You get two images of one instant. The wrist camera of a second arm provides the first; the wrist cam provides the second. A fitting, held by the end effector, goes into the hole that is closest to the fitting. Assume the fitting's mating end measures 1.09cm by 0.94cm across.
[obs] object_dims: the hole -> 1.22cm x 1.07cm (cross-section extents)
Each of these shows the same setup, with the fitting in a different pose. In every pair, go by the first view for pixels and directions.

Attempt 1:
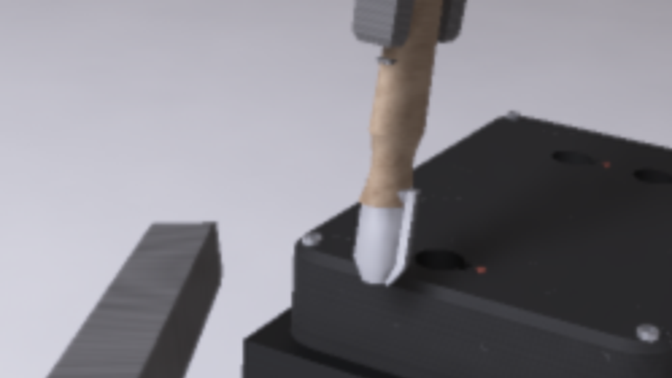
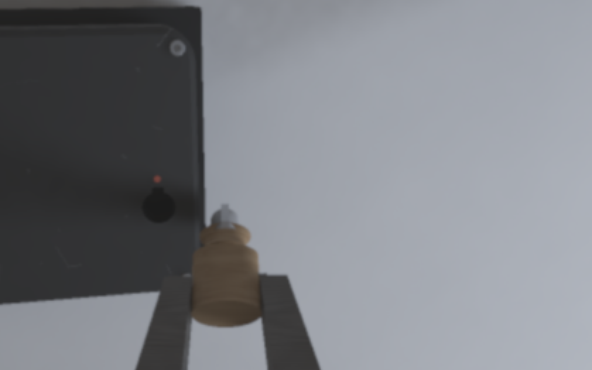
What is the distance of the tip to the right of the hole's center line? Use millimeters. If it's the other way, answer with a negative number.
-12.7
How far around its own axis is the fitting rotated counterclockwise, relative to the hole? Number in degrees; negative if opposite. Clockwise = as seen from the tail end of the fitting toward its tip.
1
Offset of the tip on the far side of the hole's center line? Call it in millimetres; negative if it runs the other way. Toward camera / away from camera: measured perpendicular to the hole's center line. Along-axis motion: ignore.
-17.1
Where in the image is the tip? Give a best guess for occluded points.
(374, 279)
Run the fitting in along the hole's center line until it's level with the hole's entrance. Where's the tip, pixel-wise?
(374, 291)

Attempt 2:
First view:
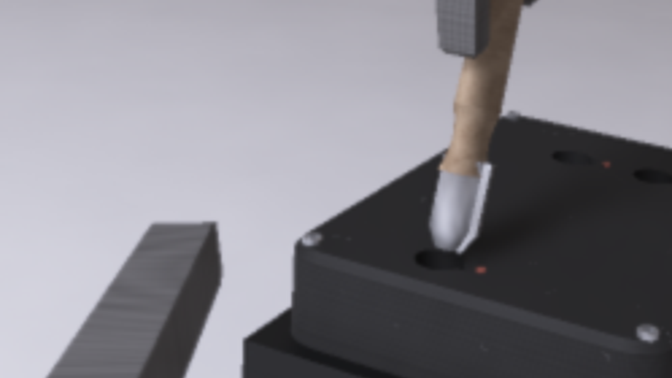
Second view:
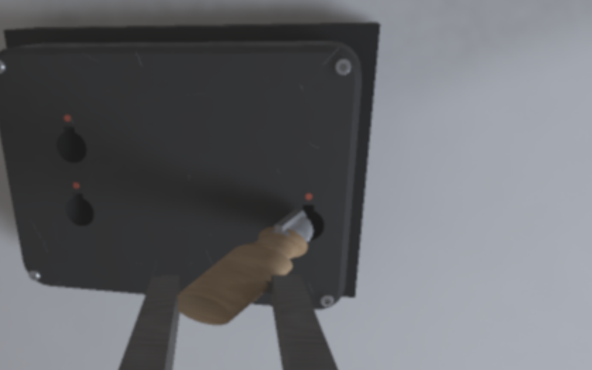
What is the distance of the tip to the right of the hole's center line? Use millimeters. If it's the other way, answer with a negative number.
1.4
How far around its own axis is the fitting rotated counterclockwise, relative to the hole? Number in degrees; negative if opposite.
0
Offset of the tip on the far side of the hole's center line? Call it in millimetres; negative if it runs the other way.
0.6
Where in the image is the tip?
(447, 248)
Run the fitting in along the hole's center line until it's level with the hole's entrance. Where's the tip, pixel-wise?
(446, 259)

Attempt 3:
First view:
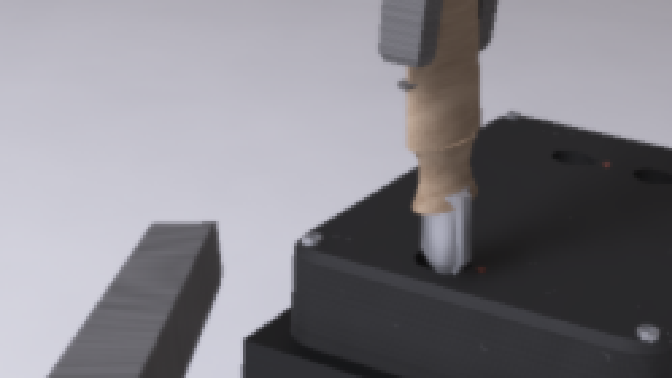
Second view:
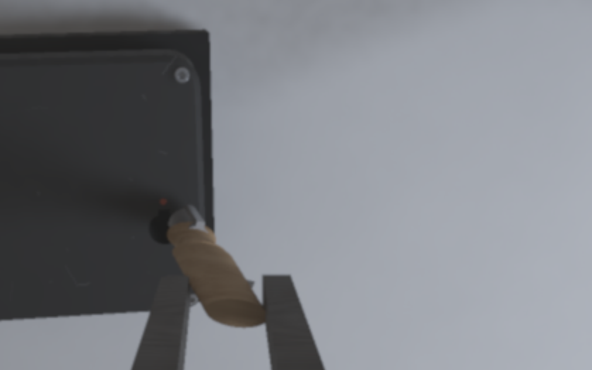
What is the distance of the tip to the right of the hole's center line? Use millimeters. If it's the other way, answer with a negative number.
1.6
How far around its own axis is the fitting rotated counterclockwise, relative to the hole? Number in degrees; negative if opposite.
-21
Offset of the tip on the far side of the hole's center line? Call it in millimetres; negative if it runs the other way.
-6.5
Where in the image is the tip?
(446, 266)
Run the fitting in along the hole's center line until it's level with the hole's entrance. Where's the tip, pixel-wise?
(445, 273)
